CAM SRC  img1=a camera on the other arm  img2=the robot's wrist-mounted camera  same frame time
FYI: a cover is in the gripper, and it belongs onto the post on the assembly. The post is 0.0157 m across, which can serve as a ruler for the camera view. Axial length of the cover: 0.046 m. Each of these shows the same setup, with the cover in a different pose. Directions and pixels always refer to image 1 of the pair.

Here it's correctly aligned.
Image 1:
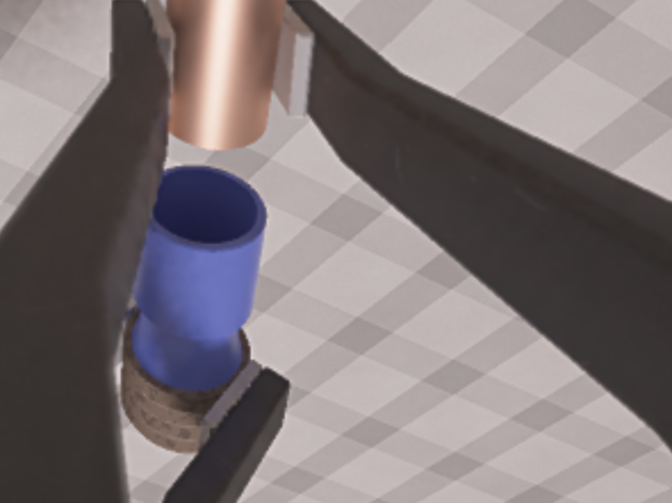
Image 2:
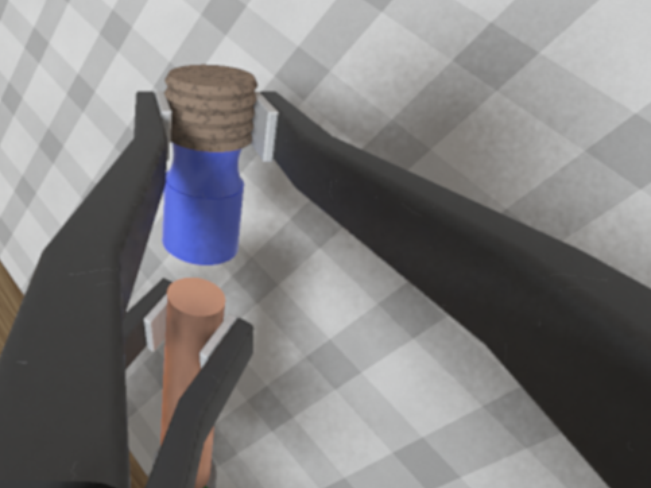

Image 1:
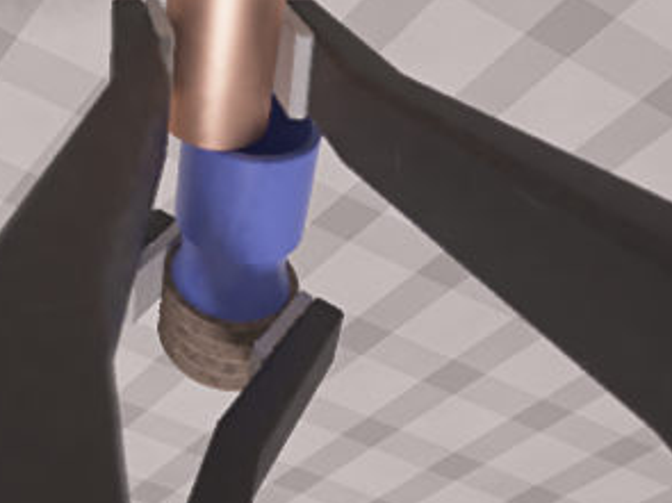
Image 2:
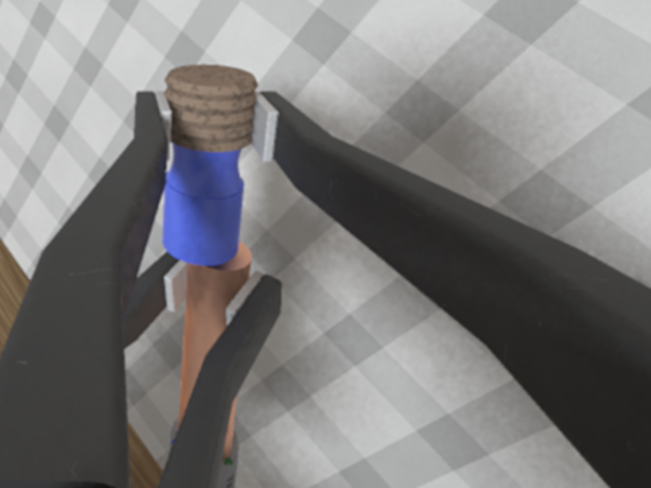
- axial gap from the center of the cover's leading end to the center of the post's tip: 0 mm

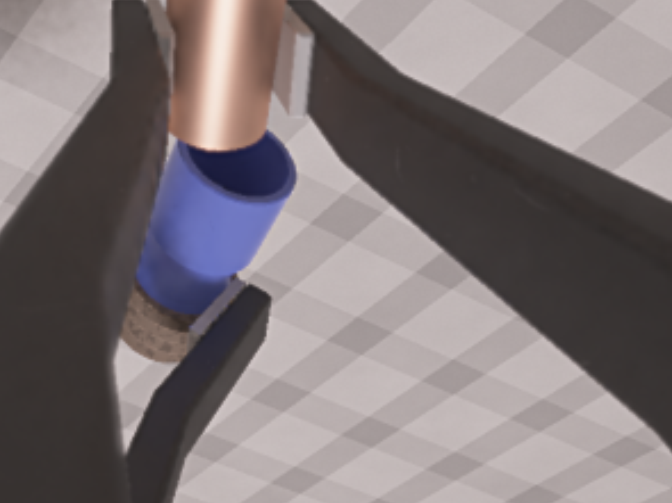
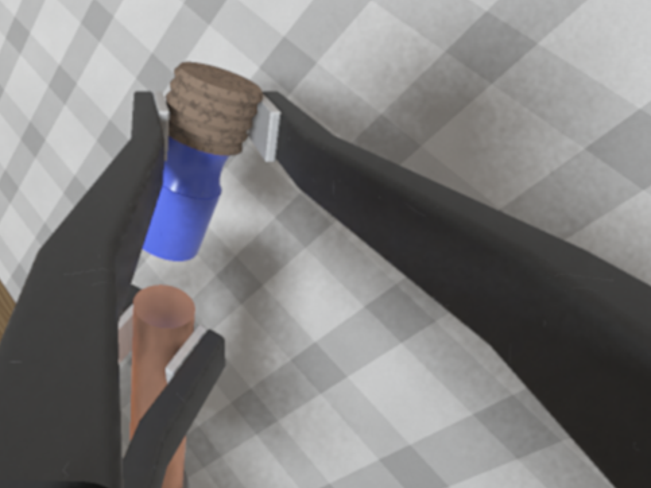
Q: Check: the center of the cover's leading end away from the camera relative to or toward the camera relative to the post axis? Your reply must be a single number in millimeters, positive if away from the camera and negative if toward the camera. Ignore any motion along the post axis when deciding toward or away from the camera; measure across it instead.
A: 9
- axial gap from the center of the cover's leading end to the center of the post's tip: 13 mm

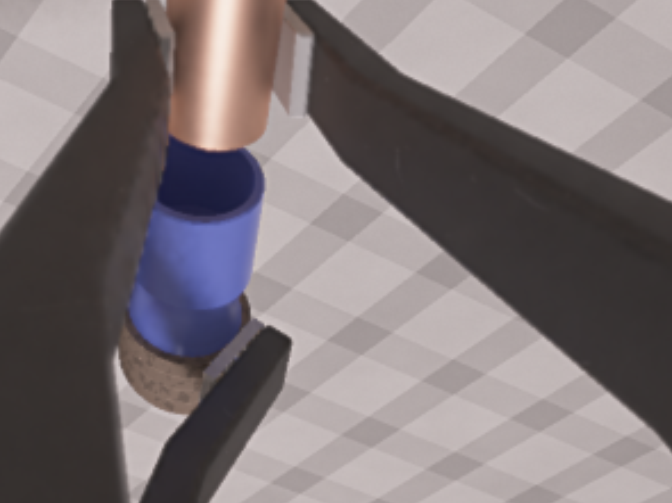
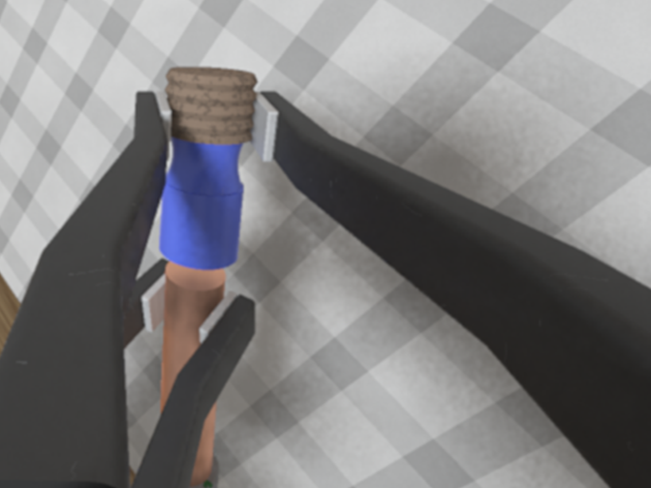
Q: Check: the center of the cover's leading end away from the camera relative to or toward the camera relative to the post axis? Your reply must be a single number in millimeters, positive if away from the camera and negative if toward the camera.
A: -3
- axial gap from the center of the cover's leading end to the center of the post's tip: 8 mm
